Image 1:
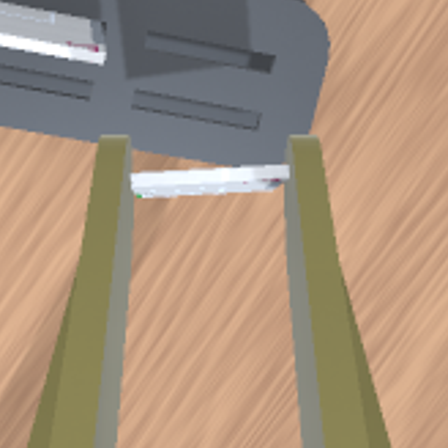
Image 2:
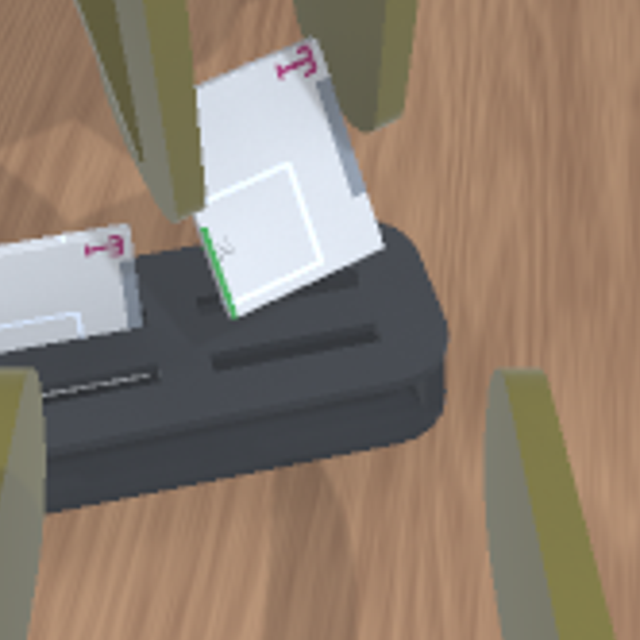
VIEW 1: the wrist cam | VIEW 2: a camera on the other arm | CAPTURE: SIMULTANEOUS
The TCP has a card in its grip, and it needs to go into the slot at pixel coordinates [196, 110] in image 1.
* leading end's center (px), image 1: (204, 188)
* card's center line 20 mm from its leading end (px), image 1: (208, 180)
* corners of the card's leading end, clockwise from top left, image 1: (137, 186), (271, 178), (272, 190), (137, 198)
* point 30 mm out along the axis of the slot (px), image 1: (218, 167)
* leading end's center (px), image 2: (307, 281)
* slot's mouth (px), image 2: (295, 347)
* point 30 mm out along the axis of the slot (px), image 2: (289, 200)
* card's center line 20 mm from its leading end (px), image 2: (263, 151)
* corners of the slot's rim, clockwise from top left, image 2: (209, 353), (375, 322), (382, 340), (214, 372)
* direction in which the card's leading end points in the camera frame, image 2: [0.30, 0.91, 0.29]
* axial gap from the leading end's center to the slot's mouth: 21.2 mm
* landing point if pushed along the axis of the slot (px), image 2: (310, 383)
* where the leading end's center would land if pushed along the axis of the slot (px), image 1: (190, 146)

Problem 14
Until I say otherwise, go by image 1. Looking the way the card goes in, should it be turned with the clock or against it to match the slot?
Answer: With it

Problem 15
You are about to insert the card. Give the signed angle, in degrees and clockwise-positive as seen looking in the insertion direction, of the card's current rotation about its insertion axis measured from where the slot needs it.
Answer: -14°

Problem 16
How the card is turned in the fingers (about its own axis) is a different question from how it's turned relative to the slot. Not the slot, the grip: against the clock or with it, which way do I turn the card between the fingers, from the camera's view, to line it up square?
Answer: with

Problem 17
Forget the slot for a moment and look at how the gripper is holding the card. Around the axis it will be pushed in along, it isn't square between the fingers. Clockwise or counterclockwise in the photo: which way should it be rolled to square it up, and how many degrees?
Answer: clockwise, 3 degrees

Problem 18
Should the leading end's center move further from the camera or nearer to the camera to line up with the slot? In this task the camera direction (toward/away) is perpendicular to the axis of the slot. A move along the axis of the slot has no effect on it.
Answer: nearer

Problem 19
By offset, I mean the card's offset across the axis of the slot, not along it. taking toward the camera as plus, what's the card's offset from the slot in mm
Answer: -6.5 mm

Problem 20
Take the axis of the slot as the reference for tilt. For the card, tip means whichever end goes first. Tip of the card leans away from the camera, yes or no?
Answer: Yes
